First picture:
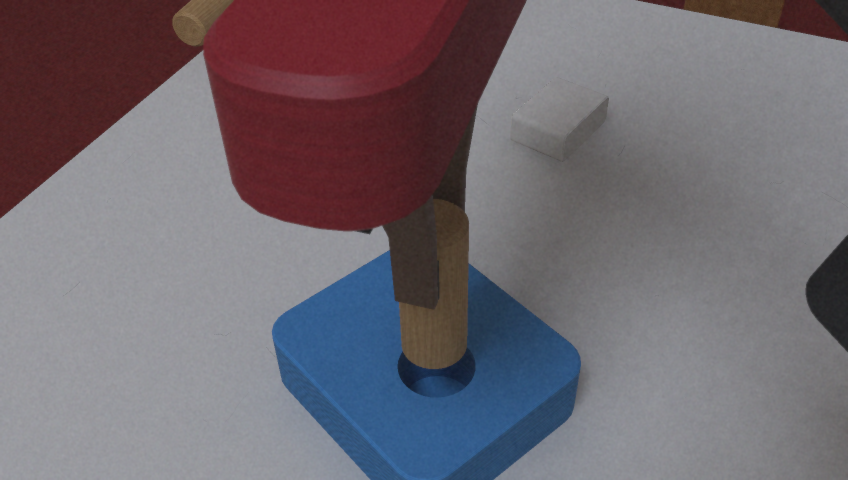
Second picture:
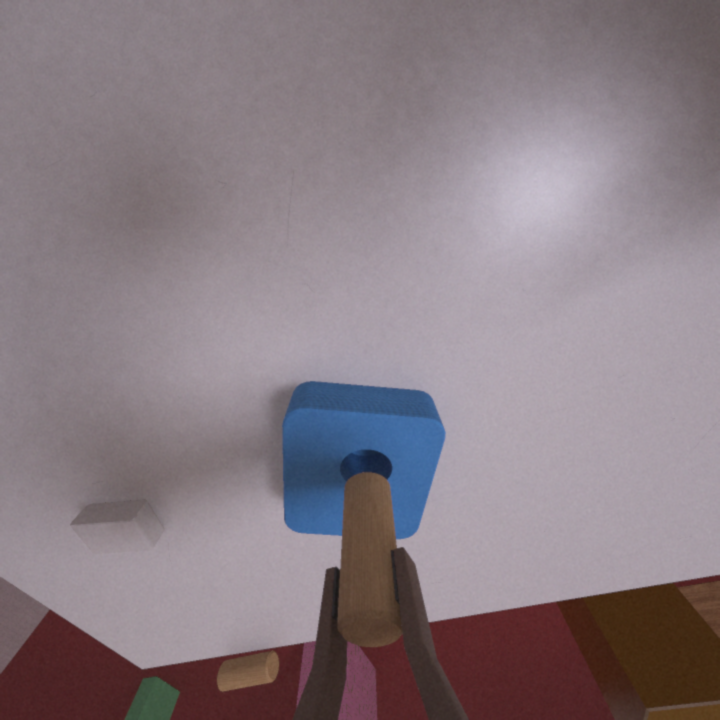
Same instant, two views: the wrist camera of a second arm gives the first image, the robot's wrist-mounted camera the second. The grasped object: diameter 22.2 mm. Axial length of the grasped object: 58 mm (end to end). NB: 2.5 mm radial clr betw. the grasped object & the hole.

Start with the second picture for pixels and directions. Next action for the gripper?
It's lined up and straight, so guide it straight in.
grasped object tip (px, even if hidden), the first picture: [434, 346]
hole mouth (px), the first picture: [436, 365]
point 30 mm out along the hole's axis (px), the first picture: [435, 307]
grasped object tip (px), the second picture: [367, 486]
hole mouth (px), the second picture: [366, 469]
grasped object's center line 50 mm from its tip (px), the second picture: [370, 605]
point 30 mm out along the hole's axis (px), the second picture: [367, 522]
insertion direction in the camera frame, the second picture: [0.00, -0.46, 0.89]
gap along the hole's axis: 10.2 mm
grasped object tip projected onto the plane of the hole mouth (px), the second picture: [366, 470]
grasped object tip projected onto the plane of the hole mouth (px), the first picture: [434, 365]
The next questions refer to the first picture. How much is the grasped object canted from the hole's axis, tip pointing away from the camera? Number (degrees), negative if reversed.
0
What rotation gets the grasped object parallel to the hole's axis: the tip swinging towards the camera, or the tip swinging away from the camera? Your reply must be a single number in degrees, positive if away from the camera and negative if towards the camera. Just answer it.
0
